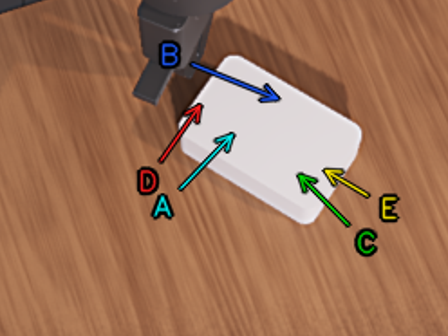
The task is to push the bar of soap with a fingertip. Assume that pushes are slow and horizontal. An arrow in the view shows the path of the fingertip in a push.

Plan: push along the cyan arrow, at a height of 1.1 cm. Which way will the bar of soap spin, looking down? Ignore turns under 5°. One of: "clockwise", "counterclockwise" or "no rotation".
clockwise
